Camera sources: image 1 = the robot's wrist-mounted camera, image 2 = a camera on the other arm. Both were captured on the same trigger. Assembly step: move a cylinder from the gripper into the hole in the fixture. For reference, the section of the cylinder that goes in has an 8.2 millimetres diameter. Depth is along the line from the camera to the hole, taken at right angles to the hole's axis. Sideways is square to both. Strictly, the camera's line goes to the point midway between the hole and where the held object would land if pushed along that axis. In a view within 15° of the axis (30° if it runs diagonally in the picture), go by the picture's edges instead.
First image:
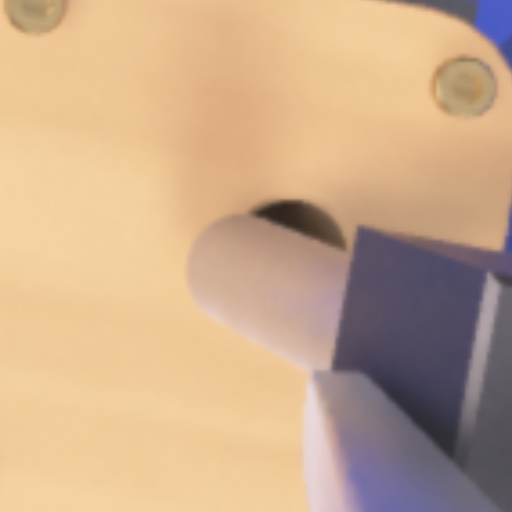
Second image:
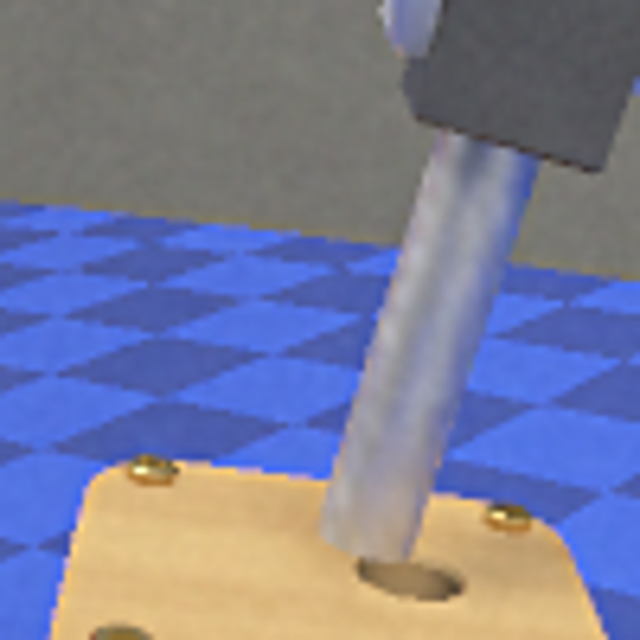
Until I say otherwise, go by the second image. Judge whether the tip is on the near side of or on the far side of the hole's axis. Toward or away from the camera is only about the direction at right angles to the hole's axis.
Near side
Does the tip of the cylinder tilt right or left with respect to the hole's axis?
Left
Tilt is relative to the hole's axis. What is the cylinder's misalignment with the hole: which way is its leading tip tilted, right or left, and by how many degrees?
Left, 7 degrees
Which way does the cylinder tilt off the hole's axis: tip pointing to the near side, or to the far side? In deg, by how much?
0°
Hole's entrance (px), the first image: (293, 257)
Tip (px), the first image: (239, 269)
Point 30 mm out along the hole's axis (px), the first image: (418, 319)
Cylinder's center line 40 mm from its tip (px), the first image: (490, 389)
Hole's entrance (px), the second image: (411, 576)
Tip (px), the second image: (364, 538)
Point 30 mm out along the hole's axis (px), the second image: (478, 228)
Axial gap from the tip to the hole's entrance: 3 mm
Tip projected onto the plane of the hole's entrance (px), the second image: (357, 576)
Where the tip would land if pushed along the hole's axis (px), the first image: (229, 263)
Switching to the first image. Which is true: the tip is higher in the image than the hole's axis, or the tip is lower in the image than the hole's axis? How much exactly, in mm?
Lower, 3 mm
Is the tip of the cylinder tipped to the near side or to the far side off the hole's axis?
Near side
